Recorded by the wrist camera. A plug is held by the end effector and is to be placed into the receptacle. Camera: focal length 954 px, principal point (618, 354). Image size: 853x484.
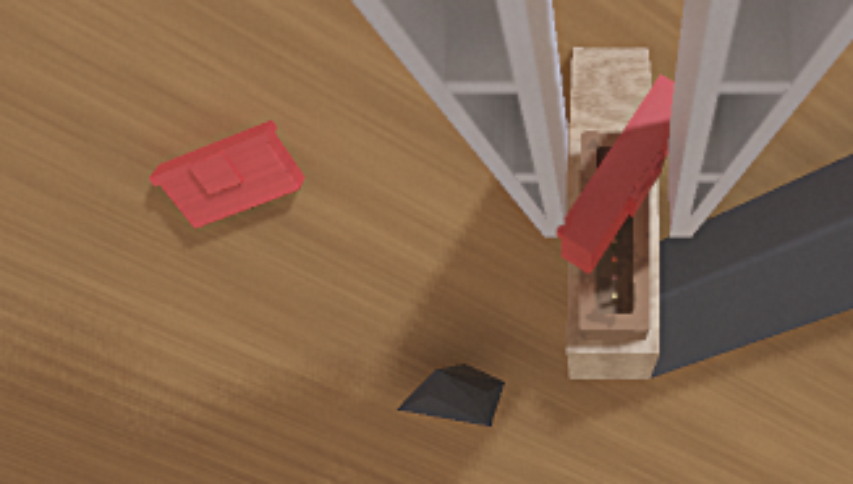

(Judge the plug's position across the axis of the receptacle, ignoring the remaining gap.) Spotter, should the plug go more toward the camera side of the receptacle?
Yes
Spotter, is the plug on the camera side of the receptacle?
No
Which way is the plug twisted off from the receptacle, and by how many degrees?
Clockwise, 32°
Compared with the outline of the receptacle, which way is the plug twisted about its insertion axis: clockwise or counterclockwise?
It's twisted clockwise.
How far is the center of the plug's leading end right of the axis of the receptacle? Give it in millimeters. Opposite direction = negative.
0.4
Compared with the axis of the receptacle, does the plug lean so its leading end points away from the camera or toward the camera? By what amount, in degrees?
0°
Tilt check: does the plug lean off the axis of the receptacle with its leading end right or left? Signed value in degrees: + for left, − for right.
2
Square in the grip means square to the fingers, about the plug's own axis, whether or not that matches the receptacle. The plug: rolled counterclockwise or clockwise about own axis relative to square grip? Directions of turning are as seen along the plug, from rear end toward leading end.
Clockwise
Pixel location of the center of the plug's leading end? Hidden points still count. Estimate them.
(620, 196)
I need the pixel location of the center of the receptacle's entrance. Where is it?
(614, 228)
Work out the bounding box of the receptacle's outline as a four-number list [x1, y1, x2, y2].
[595, 146, 633, 314]
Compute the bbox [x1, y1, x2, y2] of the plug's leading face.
[559, 120, 679, 275]
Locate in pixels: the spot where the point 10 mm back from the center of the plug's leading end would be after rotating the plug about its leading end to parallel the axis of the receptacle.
(622, 172)
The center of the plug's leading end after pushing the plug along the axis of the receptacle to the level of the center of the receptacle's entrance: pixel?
(620, 197)
